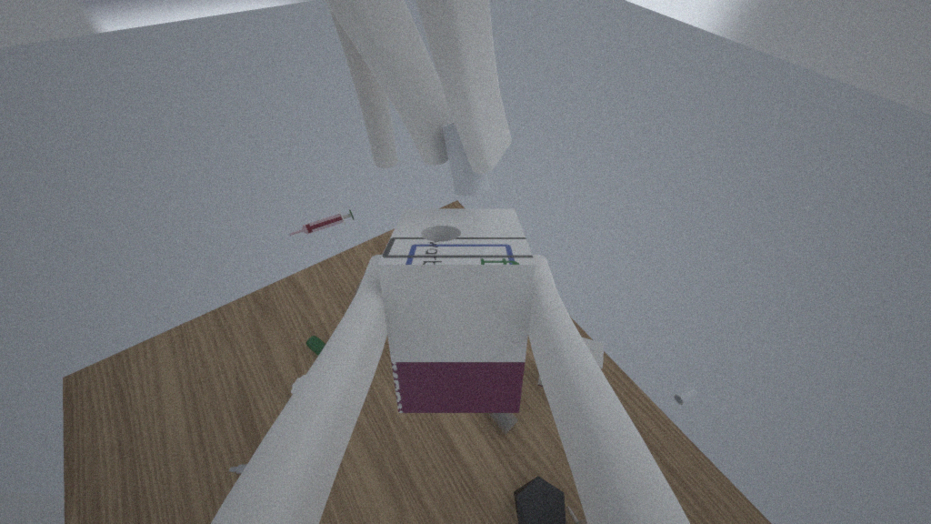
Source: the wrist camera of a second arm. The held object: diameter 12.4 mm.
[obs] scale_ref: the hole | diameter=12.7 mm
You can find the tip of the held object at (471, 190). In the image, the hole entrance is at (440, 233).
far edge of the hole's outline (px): (441, 225)
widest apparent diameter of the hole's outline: 40 px
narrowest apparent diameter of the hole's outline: 16 px
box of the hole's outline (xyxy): [420, 225, 460, 241]
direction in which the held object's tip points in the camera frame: [0.16, 0.88, 0.46]
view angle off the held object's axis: 75°
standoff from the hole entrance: 0.8 cm
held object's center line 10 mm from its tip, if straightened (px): (471, 161)
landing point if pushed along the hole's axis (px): (471, 211)

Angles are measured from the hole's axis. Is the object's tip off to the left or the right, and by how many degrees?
The right, 9°

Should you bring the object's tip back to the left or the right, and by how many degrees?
The left, 9°

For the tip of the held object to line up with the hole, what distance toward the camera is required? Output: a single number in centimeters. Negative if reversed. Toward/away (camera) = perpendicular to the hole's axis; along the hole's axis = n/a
+1.9

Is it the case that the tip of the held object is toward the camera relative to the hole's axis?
no

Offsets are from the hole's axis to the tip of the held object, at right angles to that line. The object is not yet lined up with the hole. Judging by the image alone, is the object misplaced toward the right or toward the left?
Toward the right

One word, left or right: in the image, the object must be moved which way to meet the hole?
left
